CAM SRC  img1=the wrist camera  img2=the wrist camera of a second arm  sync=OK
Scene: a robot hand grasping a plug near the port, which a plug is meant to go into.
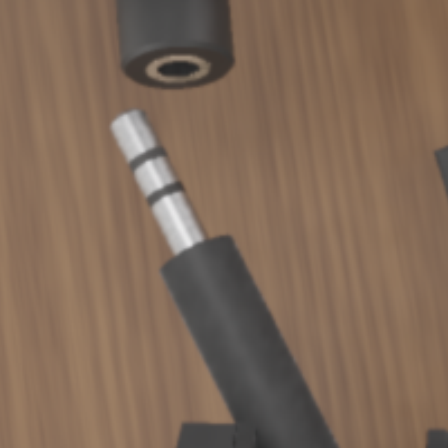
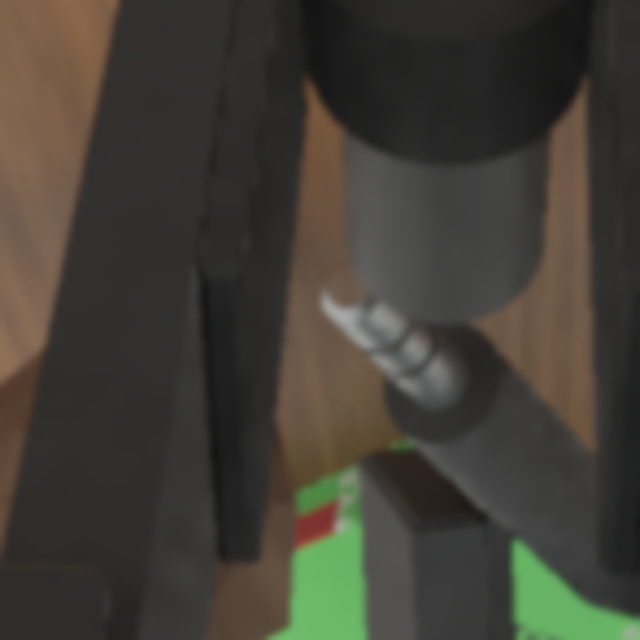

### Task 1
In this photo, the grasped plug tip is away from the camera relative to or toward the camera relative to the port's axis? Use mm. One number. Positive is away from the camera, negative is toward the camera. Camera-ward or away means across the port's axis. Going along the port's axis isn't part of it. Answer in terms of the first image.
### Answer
1.1

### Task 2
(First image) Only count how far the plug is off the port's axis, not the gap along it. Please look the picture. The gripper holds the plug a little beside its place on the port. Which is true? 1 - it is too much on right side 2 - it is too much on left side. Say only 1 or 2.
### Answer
2

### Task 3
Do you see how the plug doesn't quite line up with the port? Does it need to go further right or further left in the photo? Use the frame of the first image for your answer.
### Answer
It needs to go further right.

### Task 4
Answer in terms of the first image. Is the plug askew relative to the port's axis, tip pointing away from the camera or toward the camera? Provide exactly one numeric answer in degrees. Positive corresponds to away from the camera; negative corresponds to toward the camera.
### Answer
-1

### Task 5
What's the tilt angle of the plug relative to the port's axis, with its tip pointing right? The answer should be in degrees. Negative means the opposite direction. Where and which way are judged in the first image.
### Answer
-22

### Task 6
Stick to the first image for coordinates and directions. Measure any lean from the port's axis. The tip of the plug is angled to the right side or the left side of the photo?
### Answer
It is angled to the left side.
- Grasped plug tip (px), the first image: [125, 115]
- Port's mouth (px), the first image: [178, 68]
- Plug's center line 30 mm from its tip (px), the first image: [277, 417]
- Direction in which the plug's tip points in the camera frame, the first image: [-0.45, -0.89, 0.09]
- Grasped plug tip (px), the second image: [348, 286]
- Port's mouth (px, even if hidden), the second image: [446, 239]
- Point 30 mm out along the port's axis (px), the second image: [444, 513]
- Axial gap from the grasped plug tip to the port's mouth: 3.7 mm
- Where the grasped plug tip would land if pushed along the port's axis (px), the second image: [347, 247]
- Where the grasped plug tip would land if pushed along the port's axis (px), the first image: [122, 76]
